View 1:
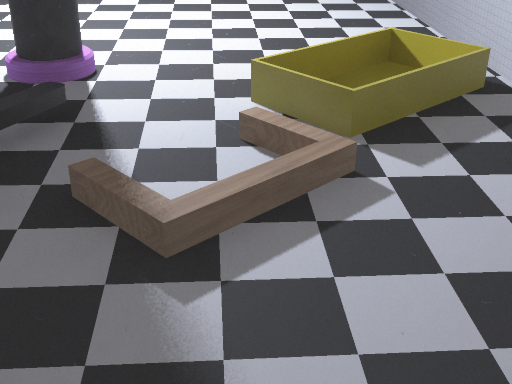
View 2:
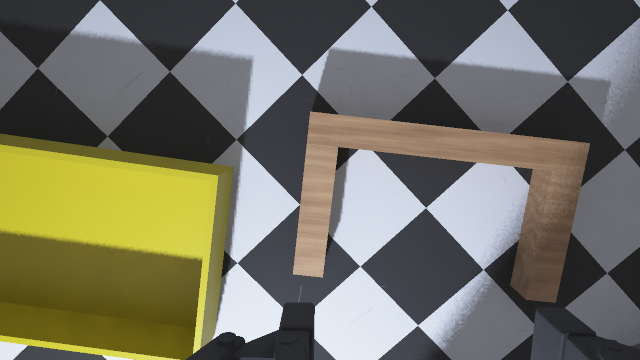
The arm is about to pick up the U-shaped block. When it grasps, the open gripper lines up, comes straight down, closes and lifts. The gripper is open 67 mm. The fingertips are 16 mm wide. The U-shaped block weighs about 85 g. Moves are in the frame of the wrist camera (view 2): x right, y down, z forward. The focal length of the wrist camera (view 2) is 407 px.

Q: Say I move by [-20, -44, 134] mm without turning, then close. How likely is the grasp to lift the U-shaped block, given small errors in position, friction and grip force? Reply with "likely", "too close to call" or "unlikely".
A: likely

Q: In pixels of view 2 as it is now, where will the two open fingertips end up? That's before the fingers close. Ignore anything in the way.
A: [286, 184] and [391, 186]

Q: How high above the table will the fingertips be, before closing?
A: 10 mm

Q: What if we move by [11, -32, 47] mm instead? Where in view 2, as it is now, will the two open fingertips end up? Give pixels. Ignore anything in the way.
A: [342, 213] and [500, 216]

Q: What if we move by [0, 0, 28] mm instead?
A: [315, 303] and [493, 306]

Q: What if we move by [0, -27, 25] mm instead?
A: [315, 231] and [498, 235]

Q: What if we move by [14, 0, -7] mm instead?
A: [363, 339] and [594, 344]

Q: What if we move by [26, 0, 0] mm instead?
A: [398, 330] and [616, 335]

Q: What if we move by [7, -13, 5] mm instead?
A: [337, 283] and [546, 287]
